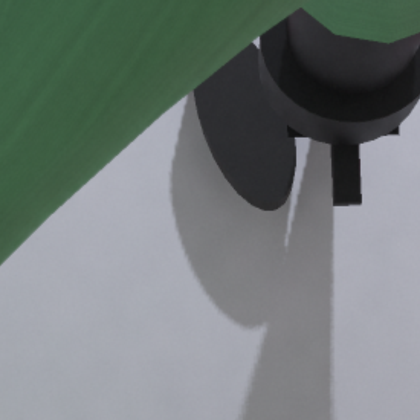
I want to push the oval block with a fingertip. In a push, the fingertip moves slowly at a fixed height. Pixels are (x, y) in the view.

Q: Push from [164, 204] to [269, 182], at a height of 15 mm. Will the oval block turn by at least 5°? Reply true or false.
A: true
